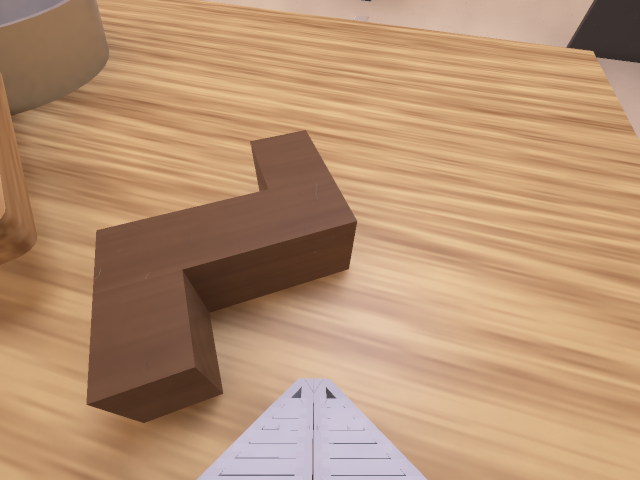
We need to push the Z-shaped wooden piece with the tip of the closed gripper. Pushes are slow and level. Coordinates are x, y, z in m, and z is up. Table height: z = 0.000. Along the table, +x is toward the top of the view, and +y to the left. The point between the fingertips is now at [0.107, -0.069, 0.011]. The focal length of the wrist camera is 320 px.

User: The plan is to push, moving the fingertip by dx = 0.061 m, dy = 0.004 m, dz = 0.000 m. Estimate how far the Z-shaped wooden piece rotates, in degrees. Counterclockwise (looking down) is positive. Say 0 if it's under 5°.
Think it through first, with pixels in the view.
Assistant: The push goes from [313, 385] to [307, 226].
In the view, it goes mostly up.
The center of mass is at [238, 252]. Projected to the push's height, it's at [240, 258].
The push's line passes right of the center of mass.
Pushing up, right of the center of mass, turns it counterclockwise.
Answer: 16
